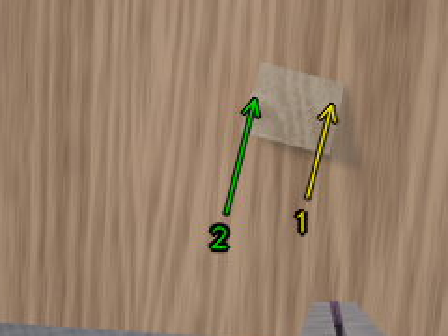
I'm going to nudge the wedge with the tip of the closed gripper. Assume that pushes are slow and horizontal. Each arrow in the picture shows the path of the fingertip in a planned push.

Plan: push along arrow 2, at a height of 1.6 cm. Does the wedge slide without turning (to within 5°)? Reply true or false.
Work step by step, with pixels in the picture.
The push goes from (226, 213) to (254, 100).
In the picture, it goes mostly up.
The center of mass is at (292, 116).
The push's line passes left of the center of mass.
Pushing up, left of the center of mass, turns it clockwise.
Answer: false
